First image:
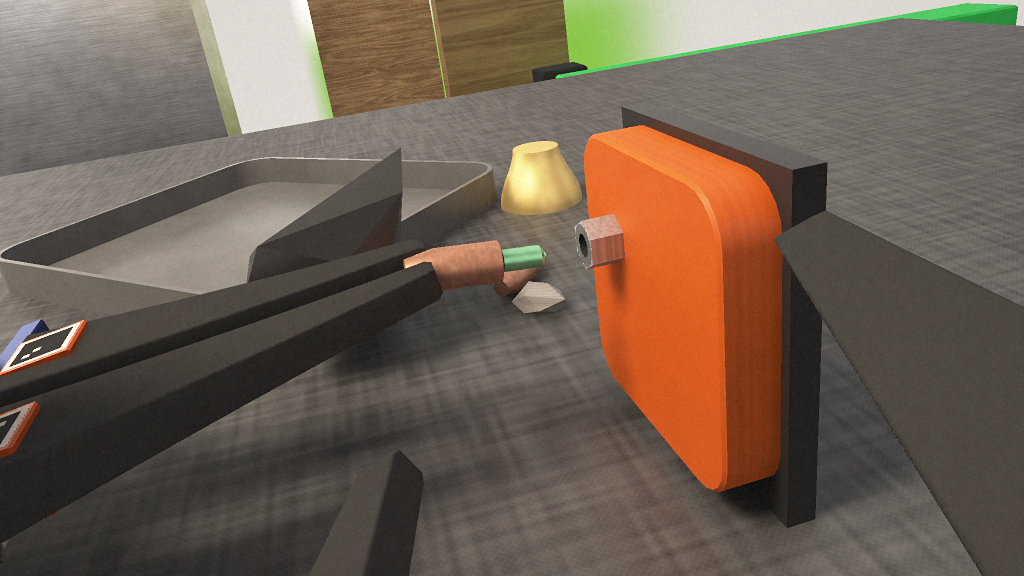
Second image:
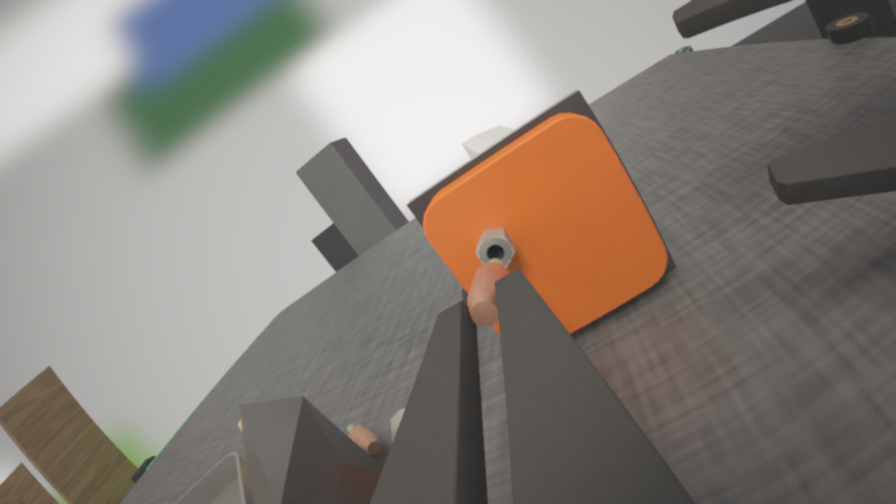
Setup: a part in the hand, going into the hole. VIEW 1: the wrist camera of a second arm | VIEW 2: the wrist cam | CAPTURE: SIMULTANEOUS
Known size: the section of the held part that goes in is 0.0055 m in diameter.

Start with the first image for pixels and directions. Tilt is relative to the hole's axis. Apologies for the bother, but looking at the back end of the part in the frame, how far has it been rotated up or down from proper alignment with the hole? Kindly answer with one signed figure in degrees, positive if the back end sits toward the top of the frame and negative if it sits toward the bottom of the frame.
+5.2°

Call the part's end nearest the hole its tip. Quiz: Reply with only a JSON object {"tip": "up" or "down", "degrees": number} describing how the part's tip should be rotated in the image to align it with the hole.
{"tip": "up", "degrees": 5.2}
